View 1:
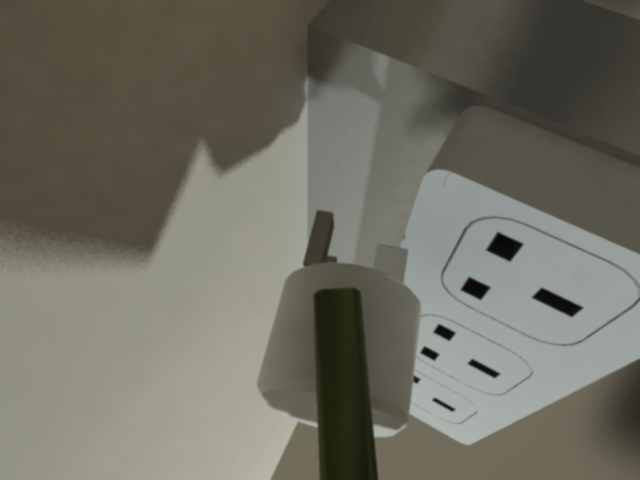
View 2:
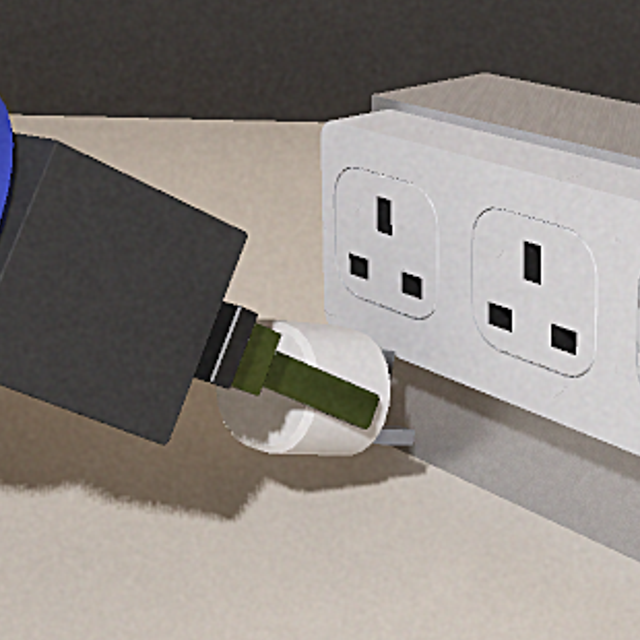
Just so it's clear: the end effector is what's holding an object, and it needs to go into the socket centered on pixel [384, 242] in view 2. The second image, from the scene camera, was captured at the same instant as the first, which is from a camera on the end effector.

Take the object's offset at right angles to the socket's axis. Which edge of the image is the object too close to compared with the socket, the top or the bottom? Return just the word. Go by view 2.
bottom
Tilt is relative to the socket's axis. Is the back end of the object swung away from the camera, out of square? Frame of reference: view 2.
No
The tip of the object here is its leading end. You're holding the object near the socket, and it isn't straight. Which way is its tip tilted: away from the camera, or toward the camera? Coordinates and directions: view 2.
away
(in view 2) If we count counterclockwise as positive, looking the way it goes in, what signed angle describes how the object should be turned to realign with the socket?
-5.2°
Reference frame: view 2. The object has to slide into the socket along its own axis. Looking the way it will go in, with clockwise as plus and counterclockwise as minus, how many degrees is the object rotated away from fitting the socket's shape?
-5.2°
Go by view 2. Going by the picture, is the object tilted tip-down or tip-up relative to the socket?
tip-down
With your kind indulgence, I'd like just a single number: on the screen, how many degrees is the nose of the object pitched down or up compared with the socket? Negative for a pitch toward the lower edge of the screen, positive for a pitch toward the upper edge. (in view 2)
-15.9°
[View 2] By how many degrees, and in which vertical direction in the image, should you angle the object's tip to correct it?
15.9° up
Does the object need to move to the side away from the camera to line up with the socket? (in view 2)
No
